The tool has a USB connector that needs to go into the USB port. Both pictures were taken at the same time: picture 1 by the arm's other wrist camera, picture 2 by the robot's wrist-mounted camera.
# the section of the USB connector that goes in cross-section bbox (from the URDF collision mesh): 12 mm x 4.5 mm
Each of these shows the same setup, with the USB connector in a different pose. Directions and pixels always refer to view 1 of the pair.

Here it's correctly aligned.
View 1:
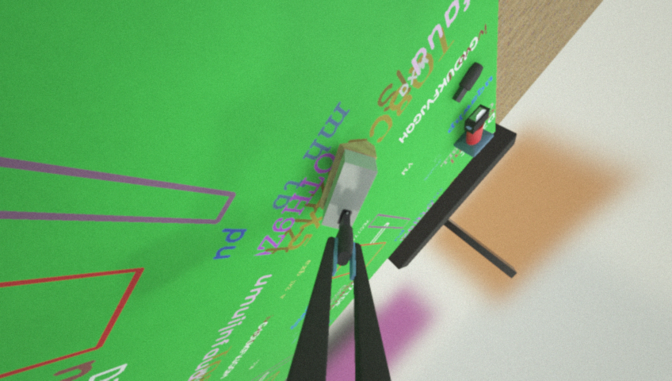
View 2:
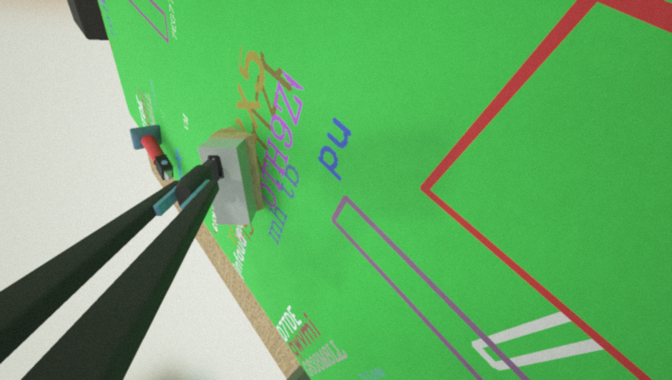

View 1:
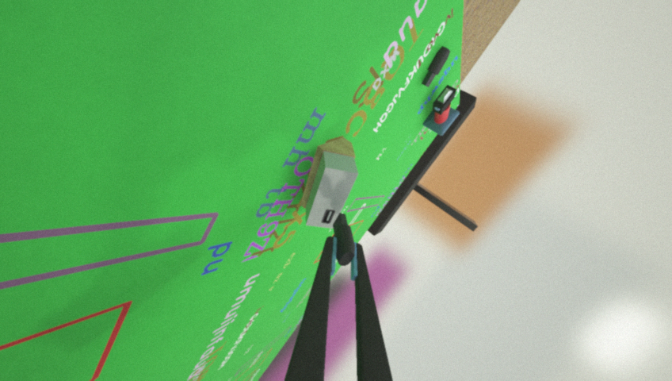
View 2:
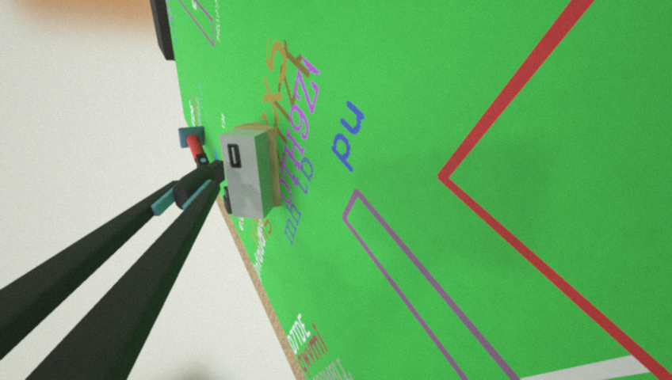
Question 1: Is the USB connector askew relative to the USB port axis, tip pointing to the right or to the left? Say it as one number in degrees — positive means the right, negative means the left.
-1
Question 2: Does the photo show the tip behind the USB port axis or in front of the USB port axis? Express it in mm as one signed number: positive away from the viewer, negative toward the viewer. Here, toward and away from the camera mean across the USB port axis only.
-3.8
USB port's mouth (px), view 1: (328, 216)

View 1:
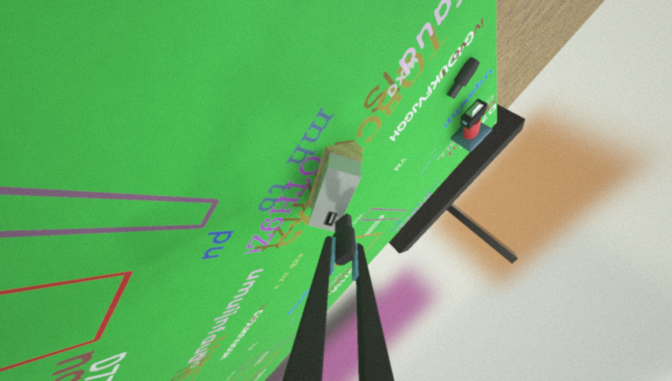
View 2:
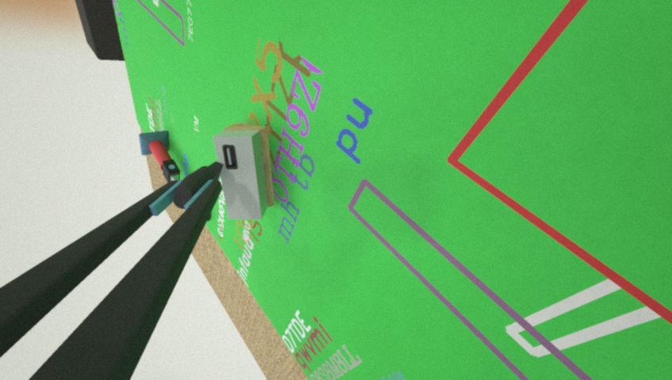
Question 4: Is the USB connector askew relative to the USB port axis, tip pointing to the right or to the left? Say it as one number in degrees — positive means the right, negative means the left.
-4
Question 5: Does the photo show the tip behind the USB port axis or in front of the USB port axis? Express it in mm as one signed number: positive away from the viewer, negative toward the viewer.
-5.3
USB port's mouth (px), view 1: (330, 219)
